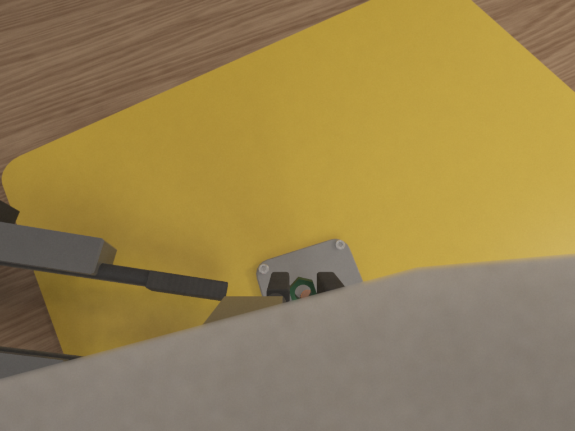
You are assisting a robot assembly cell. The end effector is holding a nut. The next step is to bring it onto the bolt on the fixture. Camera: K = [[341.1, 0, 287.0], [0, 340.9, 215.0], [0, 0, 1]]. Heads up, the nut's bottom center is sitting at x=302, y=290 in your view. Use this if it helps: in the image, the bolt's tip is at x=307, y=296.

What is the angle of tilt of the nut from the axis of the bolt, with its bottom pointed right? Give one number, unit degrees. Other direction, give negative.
+1
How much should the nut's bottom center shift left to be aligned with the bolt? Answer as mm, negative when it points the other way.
-4
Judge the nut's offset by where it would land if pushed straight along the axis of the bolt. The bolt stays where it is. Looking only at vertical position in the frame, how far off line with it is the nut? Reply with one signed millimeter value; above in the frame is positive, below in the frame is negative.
+2 mm
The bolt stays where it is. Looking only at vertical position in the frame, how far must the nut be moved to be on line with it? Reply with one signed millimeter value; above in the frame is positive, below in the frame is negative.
-2 mm
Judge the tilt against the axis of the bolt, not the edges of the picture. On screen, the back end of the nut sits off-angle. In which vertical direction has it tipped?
Down
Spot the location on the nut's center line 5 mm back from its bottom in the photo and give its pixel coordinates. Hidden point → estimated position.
x=302, y=292
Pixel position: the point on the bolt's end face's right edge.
x=314, y=296
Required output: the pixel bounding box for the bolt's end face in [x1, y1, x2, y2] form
[300, 289, 314, 303]
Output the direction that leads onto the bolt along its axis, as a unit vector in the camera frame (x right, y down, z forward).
[-0.02, 0.36, 0.93]
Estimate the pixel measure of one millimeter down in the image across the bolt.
1.8
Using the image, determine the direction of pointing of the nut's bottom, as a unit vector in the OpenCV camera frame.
[0.00, 0.00, 1.00]
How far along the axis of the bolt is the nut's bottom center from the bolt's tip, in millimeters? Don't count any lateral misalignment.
Can't tell exactly from nearly end-on: probably 4 to 24 mm. A look from the side would settle it.
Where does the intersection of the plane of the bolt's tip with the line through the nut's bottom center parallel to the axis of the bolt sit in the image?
x=301, y=293
